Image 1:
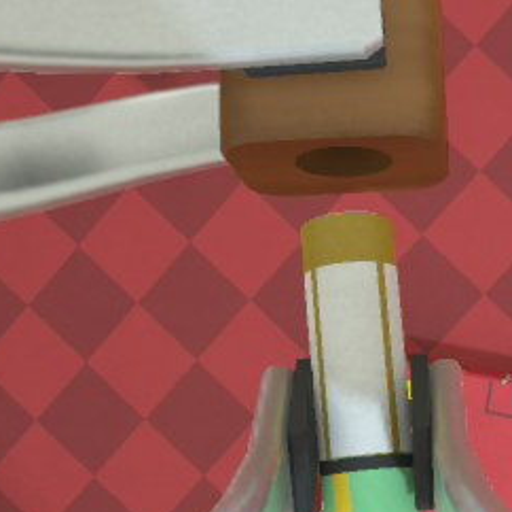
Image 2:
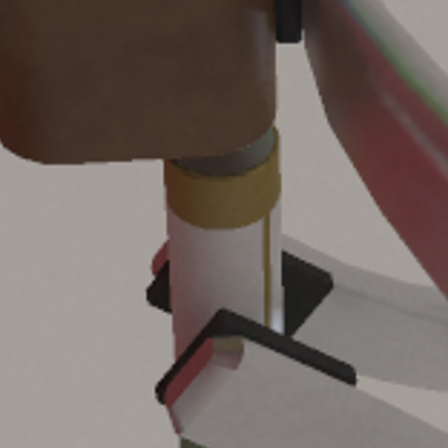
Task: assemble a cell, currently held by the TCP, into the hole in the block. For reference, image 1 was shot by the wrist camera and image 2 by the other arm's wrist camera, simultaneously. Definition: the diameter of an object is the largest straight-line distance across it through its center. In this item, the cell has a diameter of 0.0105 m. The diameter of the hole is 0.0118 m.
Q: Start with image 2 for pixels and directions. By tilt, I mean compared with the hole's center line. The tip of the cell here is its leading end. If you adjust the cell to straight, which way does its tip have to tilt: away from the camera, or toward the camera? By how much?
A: Away from the camera, 3 degrees
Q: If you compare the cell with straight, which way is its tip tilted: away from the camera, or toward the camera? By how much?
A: Toward the camera, 3 degrees
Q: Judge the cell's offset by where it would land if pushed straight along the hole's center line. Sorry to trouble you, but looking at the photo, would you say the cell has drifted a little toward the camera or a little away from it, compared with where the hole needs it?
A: away
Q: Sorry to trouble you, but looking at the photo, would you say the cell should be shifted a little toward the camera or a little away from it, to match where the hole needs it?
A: toward
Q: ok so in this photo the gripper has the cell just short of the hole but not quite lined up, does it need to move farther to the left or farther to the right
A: farther to the left
